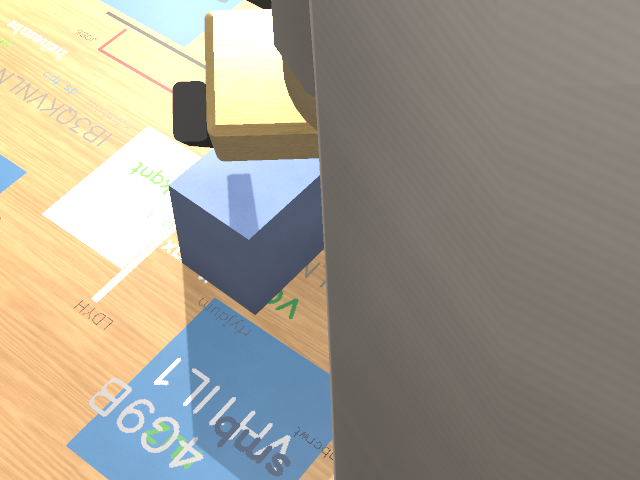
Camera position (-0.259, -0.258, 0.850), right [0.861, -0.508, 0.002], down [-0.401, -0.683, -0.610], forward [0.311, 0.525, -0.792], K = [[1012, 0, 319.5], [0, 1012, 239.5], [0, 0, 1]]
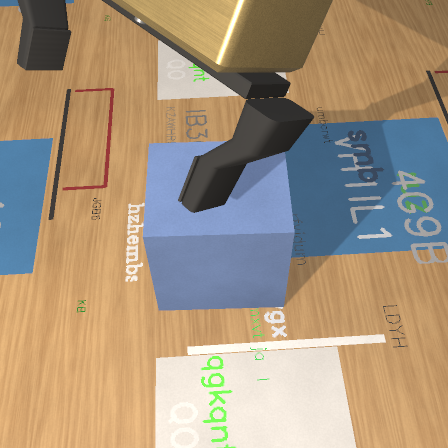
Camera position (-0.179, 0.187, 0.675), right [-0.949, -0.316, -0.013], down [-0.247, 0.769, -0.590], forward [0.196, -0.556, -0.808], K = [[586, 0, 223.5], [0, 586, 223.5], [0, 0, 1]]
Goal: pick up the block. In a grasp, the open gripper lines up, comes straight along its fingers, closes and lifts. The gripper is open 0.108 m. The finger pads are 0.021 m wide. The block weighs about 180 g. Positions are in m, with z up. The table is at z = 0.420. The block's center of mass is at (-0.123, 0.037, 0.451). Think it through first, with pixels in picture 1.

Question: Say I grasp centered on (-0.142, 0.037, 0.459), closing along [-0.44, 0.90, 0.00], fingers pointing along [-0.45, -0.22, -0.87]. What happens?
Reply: Open fingertips: (135, 174) and (311, 268)
Their height above the table: 0.039 m
Way in: clear.
The fingers overlap it by 0.034 m from their tips.
Width at the pads: 0.054 m
Once gripped, the pads press on it about 5° from head-on.
Weight: about 180 g
Center of mass: (254, 215)
The pads can hold that.
Answer: It's held firmly, and lifts cleanly.
